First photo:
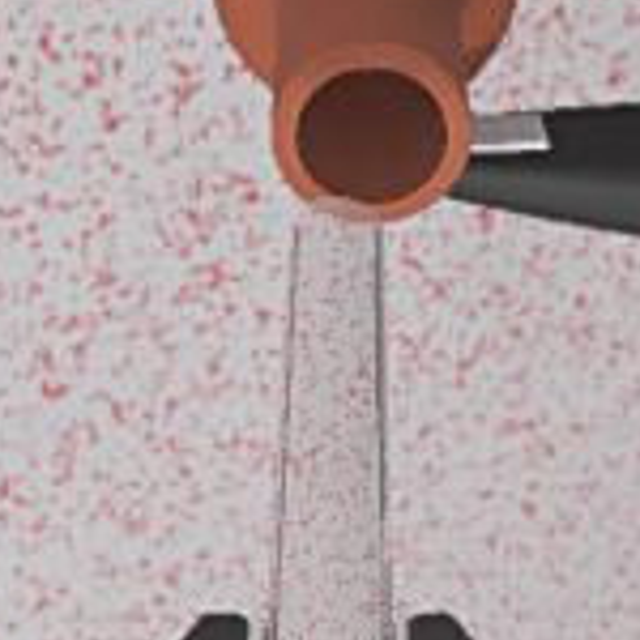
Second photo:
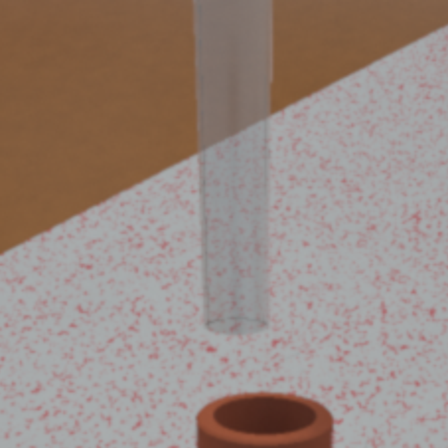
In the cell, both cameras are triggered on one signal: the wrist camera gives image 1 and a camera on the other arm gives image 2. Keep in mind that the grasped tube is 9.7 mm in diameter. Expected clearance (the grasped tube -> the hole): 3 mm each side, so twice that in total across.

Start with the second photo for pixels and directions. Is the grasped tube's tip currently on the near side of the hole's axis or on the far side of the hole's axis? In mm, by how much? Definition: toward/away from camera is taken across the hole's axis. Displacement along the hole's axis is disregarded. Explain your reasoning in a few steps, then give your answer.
The second photo: tip at (236, 326), hole at (264, 414)
The first photo: tip at (336, 239), hole at (371, 138)
Let g be the gap along the axis, d the offset away from the second photo's camera, and s the offset to the right in the second photo
s ≈ -4.2 mm
In the second photo it looks 13.0 mm out along the axis: 0.93 g + 0.37 d + 0.01 s = 13.0
In the first photo it looks -3.8 mm across the axis (right is positive): -1.0 d + 0.02 s = -3.8
Solving: g = 12.5 mm, d = 3.7 mm
So: 3.7 mm to the far side
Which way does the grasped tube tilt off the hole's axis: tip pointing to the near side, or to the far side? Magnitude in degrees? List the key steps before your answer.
If it were straight, the grasped tube would be seen about 75° from end-on
It's seen about 75° from end-on
Its back end leans 75 - 75 = 0°
So: 0°
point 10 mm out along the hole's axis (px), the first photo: (373, 188)
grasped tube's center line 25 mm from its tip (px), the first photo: (333, 391)
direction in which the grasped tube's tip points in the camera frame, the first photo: [-0.01, -0.68, 0.74]
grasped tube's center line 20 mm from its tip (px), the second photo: (234, 181)
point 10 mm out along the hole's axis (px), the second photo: (265, 350)
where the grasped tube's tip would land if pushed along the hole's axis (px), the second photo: (237, 405)
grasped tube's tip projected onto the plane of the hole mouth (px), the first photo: (336, 175)
